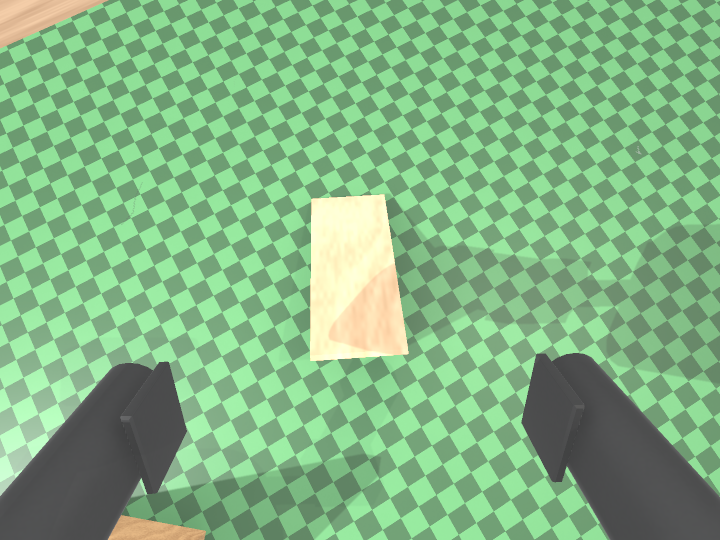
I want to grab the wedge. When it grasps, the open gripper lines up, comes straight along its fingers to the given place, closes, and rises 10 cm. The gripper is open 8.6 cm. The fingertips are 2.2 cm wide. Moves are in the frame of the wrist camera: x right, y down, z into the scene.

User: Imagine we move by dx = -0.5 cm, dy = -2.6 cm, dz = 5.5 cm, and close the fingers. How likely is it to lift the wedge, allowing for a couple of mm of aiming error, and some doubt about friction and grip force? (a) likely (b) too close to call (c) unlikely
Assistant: b

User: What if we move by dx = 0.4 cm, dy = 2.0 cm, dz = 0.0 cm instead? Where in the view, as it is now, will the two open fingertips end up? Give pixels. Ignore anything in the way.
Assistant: [194, 480] and [542, 470]

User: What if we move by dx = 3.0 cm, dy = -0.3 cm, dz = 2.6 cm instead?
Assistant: [313, 359] and [586, 353]

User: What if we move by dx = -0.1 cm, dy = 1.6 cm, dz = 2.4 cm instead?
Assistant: [213, 424] and [491, 417]

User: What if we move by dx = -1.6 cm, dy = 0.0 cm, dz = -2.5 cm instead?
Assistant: [27, 443] and [502, 430]
